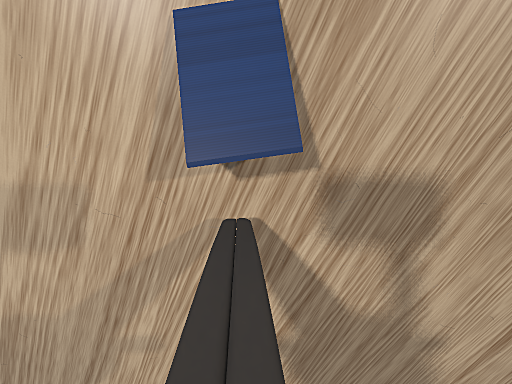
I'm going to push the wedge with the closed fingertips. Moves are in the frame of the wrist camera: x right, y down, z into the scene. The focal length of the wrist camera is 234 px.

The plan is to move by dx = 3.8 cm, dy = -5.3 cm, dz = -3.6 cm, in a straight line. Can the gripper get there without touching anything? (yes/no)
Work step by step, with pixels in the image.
Path of the gripper's tip: (236, 220) to (334, 83)
Height above the table: 1.1 cm to 2.5 cm
After 4.5 cm, a finger hits the wedge at (274, 147).
Answer: no

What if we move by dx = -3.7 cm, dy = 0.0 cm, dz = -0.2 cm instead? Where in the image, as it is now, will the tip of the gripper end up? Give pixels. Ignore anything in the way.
(163, 221)

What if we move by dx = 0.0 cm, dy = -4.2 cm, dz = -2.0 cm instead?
(233, 128)
